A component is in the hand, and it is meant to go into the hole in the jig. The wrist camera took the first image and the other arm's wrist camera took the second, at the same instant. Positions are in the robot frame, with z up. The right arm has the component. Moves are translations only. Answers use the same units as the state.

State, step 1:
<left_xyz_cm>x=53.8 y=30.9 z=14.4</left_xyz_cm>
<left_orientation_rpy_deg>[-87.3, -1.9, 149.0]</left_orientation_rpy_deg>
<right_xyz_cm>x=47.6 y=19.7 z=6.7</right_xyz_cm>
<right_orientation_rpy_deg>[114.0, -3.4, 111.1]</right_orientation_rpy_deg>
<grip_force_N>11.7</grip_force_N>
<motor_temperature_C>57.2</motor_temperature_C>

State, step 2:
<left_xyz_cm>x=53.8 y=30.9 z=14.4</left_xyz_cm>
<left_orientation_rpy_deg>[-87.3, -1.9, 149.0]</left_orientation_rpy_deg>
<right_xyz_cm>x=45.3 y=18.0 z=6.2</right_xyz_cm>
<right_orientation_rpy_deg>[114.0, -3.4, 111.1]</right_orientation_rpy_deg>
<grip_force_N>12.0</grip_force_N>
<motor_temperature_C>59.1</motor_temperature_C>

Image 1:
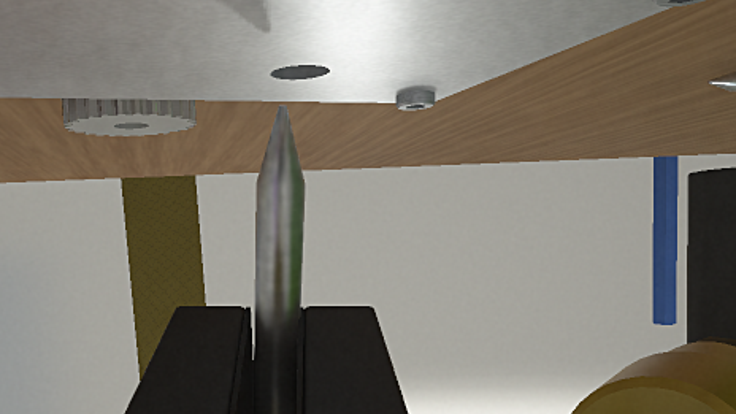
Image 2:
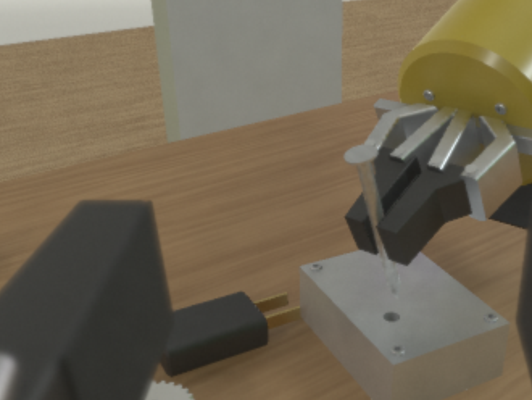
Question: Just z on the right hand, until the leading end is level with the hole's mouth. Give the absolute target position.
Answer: x=45.3 y=18.0 z=5.7

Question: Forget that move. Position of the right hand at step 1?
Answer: x=47.6 y=19.7 z=6.7
